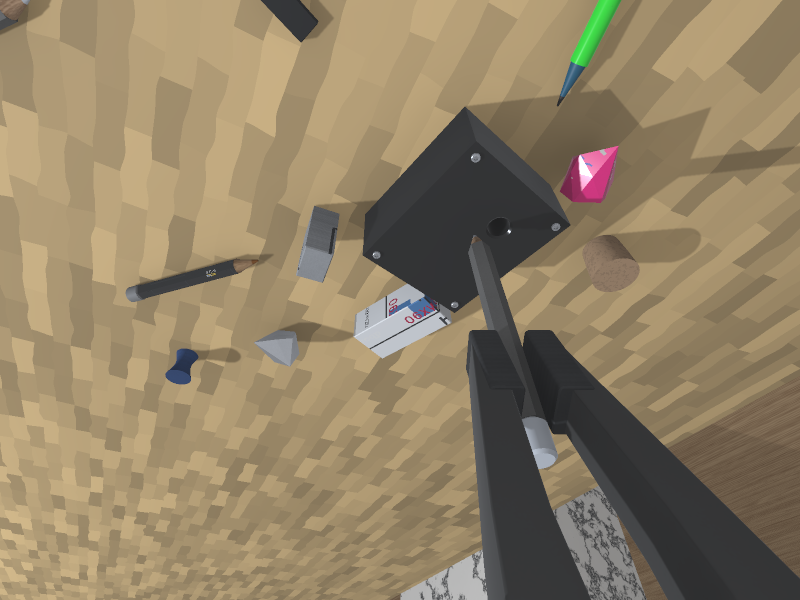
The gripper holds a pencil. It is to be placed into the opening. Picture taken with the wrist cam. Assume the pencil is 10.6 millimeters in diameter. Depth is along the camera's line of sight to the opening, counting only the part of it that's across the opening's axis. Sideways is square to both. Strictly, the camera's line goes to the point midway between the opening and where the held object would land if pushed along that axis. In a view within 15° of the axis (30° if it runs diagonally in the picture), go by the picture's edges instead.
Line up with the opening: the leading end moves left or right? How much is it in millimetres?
13 mm right

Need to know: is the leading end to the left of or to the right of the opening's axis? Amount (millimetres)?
13 mm left

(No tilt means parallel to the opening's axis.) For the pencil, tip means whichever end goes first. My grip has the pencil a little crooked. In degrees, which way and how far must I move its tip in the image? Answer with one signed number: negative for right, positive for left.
-2°

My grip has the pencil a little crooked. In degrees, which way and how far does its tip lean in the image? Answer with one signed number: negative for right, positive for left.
2°

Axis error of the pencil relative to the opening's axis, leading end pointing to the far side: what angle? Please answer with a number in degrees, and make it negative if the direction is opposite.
+4

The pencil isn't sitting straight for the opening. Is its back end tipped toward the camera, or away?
Toward
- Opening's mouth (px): (499, 228)
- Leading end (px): (474, 235)
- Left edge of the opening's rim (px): (488, 231)
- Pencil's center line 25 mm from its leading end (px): (482, 263)
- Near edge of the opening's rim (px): (497, 219)
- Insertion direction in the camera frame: [0.00, -0.69, 0.72]
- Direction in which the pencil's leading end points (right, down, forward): [0.00, -0.63, 0.77]
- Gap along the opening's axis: 6 mm
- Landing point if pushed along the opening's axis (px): (472, 228)
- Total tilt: 4°
